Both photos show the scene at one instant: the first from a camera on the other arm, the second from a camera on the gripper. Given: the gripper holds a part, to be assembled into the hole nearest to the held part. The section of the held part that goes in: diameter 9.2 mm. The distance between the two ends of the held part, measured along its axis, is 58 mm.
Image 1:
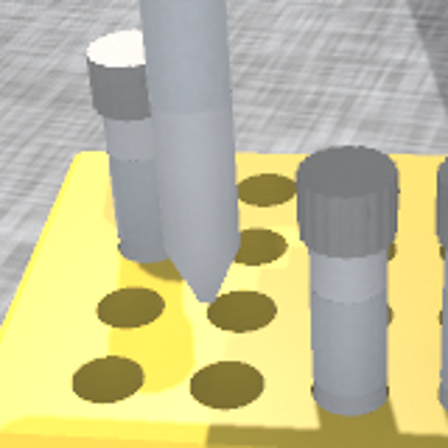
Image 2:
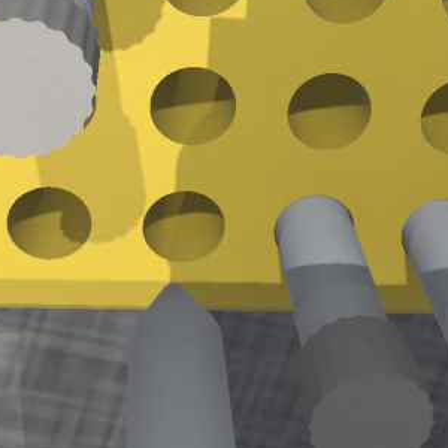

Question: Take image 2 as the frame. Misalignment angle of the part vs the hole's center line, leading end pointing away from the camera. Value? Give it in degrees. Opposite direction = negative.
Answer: 0
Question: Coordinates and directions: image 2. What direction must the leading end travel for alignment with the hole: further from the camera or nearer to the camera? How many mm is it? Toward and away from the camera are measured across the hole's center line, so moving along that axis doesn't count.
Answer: 0.5 mm further
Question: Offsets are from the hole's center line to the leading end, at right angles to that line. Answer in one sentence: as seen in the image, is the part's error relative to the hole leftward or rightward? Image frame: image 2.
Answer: Its error is leftward.
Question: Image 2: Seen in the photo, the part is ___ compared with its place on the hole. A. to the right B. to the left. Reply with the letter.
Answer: B
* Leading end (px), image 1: (206, 298)
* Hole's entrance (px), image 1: (226, 384)
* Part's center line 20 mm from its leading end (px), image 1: (195, 158)
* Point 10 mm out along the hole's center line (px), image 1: (221, 322)
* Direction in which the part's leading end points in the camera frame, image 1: [0.09, 0.82, 0.56]
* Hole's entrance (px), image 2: (183, 227)
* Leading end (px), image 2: (172, 292)
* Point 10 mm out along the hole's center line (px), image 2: (187, 276)
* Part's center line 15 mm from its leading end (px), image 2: (177, 390)
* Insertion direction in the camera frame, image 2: [-0.10, -0.35, 0.93]
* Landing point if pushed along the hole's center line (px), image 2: (170, 224)
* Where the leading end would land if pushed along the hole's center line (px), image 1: (214, 382)
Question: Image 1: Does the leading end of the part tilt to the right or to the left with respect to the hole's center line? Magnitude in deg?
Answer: 0°
